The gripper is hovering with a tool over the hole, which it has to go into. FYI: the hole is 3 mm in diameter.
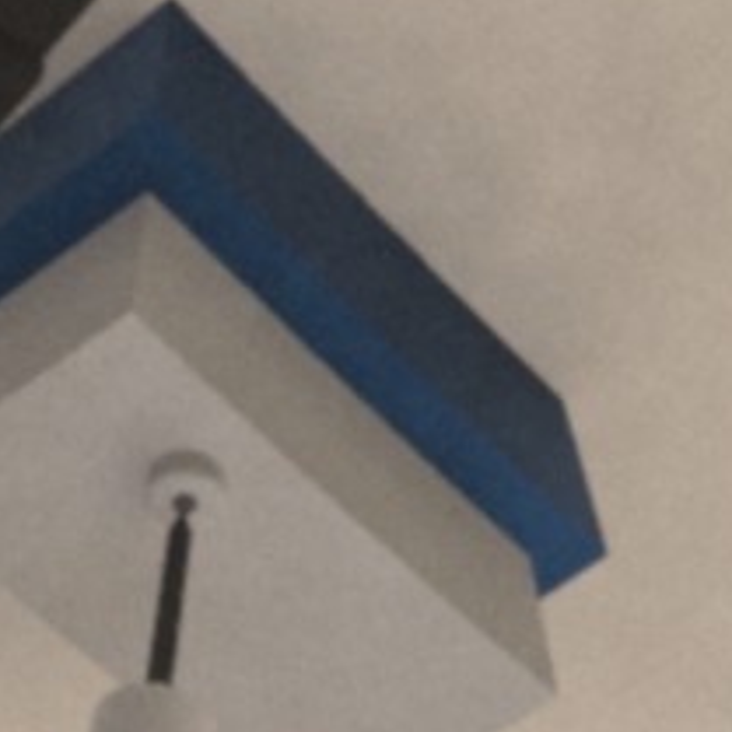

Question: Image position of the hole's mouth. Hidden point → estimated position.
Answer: (184,503)
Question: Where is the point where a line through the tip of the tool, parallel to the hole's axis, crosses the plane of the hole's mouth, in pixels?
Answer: (183,502)
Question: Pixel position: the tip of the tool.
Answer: (183,511)
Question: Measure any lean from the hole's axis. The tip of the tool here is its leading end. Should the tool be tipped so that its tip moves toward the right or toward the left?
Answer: Its tip should move toward the left.
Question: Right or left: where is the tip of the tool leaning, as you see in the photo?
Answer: right
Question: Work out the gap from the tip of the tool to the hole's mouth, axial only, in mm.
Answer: 2 mm
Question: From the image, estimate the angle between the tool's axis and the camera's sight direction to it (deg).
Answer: 41.5°
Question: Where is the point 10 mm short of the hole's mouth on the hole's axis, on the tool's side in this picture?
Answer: (180,558)
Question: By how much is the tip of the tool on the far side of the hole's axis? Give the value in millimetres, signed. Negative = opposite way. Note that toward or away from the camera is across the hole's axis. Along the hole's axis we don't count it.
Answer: 0
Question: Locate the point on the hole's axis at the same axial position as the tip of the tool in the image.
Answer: (183,512)
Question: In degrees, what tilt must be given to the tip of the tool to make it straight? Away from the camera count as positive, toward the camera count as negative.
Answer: +4.0°
